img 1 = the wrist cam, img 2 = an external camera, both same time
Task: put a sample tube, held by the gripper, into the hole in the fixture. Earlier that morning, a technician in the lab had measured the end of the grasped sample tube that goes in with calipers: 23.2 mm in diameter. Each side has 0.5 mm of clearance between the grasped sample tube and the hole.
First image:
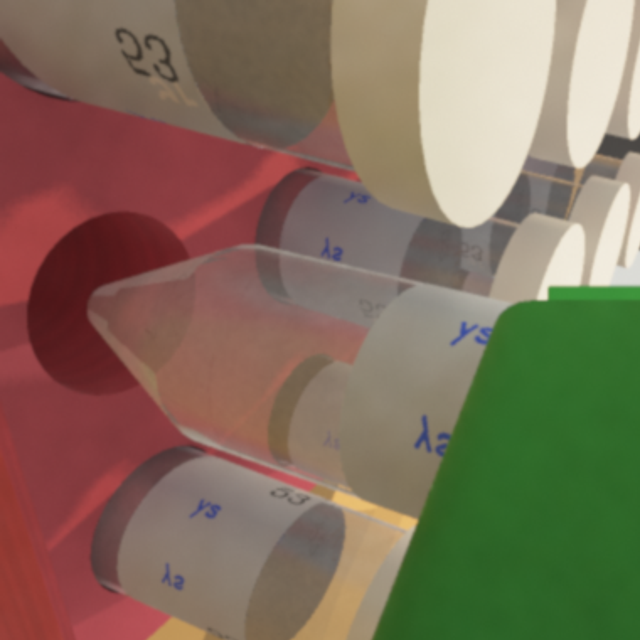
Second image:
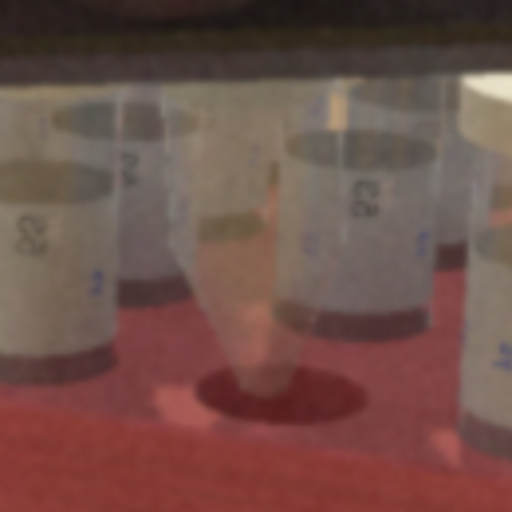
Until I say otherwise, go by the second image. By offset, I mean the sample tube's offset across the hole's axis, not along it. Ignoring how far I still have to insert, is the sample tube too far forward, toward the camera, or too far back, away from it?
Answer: It's too far forward.

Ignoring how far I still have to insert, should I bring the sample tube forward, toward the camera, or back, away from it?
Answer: I should bring it back.

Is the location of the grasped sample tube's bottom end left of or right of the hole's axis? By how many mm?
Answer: 2.1 mm left

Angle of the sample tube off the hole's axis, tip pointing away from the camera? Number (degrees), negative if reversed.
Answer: 1.4

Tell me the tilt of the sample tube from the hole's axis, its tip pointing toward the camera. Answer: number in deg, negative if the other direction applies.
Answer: -1.4

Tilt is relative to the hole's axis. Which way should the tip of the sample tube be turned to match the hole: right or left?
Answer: Left

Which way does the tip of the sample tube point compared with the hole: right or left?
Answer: Right

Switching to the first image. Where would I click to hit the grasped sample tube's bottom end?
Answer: (110, 307)

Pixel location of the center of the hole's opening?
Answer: (122, 306)

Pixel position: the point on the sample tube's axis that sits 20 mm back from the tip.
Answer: (239, 345)

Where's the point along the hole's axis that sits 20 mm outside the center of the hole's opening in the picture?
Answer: (253, 350)

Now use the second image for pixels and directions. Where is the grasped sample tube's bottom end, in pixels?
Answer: (265, 387)

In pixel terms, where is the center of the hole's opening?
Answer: (281, 393)

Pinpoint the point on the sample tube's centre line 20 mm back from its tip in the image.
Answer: (259, 247)

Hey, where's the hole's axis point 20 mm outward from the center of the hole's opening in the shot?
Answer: (287, 253)

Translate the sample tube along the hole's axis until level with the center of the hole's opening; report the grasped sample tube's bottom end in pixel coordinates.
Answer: (265, 399)

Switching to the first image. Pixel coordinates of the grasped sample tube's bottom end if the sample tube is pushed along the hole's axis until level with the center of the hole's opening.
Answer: (99, 304)

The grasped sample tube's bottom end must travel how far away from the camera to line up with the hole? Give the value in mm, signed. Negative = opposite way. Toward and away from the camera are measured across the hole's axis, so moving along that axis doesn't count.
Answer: 3.2

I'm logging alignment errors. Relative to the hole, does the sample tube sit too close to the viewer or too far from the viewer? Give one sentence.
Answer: It sits too close to the viewer.
